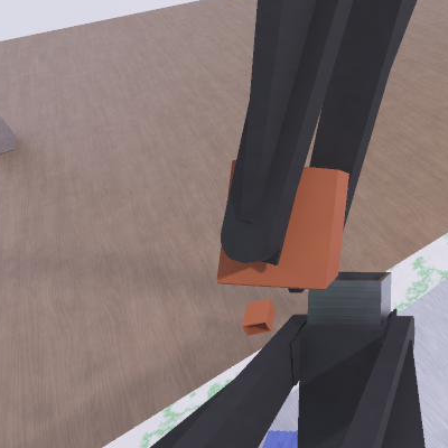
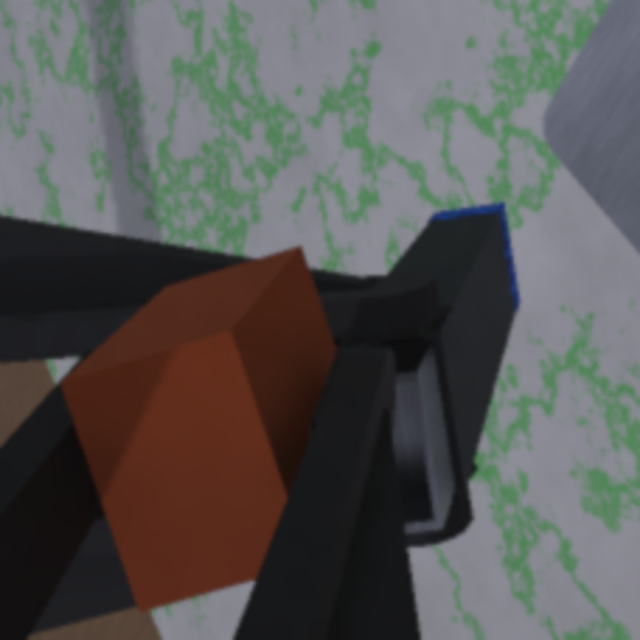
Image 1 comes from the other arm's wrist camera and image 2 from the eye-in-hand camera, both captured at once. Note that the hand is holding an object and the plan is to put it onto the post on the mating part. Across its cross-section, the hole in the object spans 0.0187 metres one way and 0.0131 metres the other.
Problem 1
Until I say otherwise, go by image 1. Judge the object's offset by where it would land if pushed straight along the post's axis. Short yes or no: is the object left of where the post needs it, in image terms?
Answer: Yes
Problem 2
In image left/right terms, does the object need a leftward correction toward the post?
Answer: No
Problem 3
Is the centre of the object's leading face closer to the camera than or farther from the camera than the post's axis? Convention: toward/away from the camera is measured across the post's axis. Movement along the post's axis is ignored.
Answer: closer
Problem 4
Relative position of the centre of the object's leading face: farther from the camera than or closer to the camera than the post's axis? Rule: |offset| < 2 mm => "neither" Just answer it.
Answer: closer
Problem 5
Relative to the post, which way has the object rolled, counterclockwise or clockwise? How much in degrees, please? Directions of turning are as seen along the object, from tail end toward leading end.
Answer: 9° counterclockwise
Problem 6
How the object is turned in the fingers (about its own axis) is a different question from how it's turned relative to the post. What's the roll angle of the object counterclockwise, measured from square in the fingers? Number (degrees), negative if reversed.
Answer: +18
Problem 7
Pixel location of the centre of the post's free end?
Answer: (352, 276)
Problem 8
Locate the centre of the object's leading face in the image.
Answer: (282, 279)
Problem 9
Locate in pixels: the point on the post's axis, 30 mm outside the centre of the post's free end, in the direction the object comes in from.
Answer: (355, 155)
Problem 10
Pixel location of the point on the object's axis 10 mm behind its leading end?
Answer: (288, 235)
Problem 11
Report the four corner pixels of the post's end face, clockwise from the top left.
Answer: (308, 280), (325, 271), (391, 272), (381, 281)
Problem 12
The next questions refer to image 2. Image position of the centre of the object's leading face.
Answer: (265, 357)
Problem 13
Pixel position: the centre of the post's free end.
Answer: (378, 456)
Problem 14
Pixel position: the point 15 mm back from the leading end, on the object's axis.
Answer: (222, 419)
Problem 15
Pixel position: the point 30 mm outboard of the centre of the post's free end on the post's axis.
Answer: (303, 607)
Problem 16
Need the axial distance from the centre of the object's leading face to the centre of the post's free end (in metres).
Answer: 0.0010
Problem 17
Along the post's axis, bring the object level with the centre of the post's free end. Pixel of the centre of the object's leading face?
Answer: (268, 354)
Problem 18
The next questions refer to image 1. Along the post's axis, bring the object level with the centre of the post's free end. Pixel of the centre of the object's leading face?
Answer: (282, 284)
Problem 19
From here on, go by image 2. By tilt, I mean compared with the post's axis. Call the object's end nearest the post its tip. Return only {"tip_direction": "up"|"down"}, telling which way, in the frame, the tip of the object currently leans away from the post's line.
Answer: {"tip_direction": "up"}
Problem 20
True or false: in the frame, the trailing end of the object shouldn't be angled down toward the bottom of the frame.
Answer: True
